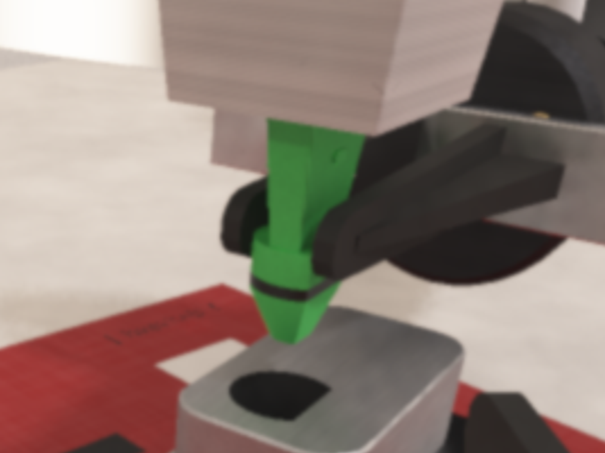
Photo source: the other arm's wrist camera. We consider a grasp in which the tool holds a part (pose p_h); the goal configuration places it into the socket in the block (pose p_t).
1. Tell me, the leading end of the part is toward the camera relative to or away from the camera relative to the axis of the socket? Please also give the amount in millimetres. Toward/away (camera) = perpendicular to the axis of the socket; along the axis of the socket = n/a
Away, 7.8 mm
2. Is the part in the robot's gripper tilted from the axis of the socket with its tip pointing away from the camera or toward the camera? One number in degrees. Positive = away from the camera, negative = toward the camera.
0
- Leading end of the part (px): [291, 335]
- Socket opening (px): [283, 394]
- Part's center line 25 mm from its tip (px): [310, 199]
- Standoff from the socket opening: 8.3 mm
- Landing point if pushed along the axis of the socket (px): [286, 376]
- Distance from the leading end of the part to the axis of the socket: 7.8 mm
